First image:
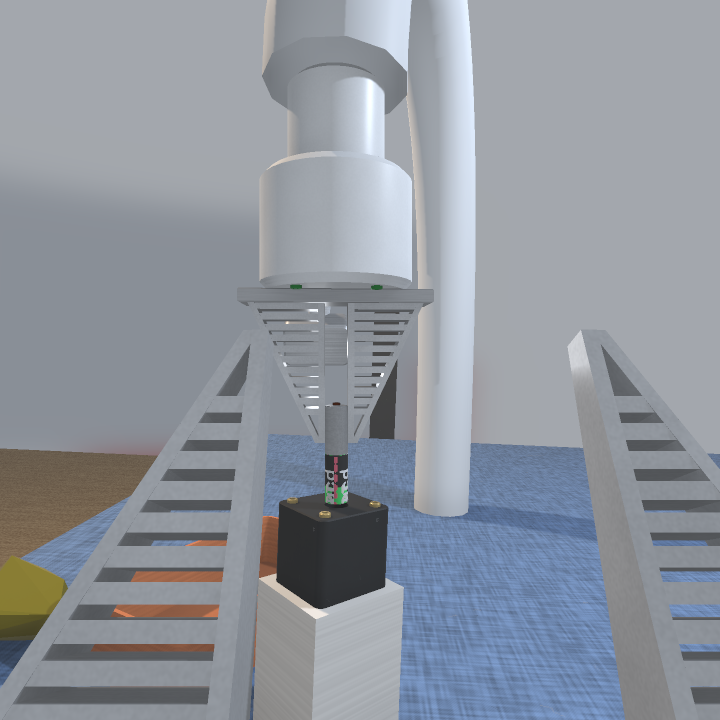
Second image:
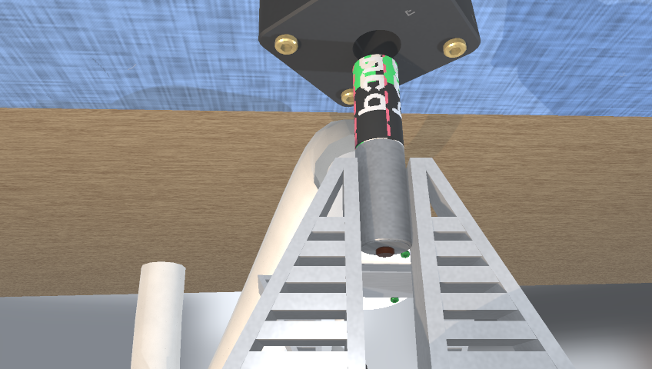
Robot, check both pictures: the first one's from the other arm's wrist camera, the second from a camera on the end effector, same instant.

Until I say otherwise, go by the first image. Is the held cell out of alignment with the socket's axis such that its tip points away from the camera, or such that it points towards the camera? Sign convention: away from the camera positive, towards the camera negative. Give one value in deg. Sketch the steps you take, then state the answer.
If it were straight, the held cell would be seen about 74° from end-on
It's seen about 74° from end-on
Its rear end leans 74 - 74 = 0°
Answer: 0
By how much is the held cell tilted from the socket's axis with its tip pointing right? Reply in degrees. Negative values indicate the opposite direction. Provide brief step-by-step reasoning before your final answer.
Tip at (336, 501)
30 mm back along its center line: (336, 436)
If it were straight, that would be at (338, 436)
The difference has a component of 2.6 px left
At about 2.19 px/mm, that's 2.6 / 2.19 = 1.2 mm
Its rear end leans asin(1.2 / 30) = 2° that way, so its tip points right
Answer: 2
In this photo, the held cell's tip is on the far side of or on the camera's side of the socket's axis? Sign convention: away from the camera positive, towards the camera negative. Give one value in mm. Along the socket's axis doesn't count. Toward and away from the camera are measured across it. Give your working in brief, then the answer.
The first image: tip at (336, 501), socket at (336, 504)
The second image: tip at (374, 68), socket at (376, 47)
Let g be the gap along the axis, d the offset away from the first image's camera, and s the offset to the right in the first image
s ≈ -0.2 mm
In the first image it looks 1.3 mm out along the axis: 0.96 g + 0.28 d = 1.3
In the second image it looks 4.6 mm out along the axis: 0.76 g - 0.64 d + 0.13 s = 4.6
Solving: g = 2.6 mm, d = -4.2 mm
Answer: -4.2
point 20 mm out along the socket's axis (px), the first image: (338, 461)
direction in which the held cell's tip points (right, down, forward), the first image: [0.00, 1.00, 0.01]
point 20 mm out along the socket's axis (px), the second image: (385, 121)
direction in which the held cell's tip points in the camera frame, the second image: [0.00, -0.91, 0.42]
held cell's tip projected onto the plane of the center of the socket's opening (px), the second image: (374, 59)
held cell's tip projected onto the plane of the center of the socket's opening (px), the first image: (336, 507)
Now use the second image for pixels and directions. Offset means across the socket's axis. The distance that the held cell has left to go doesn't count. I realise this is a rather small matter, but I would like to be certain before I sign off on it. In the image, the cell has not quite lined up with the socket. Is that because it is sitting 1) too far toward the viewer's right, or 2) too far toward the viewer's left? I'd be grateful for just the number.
2
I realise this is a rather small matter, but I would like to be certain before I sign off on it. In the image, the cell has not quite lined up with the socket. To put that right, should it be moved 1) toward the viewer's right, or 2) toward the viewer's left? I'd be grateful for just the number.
1
